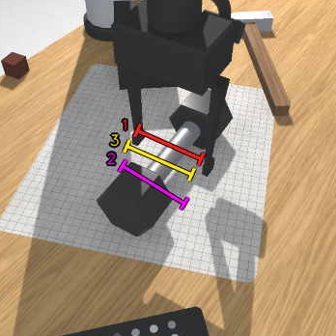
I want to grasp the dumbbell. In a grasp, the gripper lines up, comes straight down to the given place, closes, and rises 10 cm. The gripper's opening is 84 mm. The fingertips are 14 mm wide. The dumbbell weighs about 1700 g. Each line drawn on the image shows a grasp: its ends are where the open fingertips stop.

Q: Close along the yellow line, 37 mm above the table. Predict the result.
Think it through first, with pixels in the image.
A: Open fingertips: (126, 146) and (191, 174)
Way in: clear.
The fingers overlap it by 5 mm from their tips.
They meet a corner or a slope.
That's too steep for friction to hold.
Answer: It slips out of the fingers as they lift.
